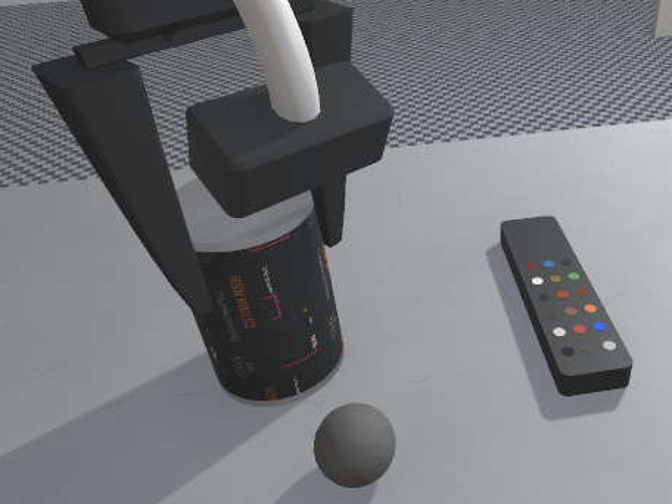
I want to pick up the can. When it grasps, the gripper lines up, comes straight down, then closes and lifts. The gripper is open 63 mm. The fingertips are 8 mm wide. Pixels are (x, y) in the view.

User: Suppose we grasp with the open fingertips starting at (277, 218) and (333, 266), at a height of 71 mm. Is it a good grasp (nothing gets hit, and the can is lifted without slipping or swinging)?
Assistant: No
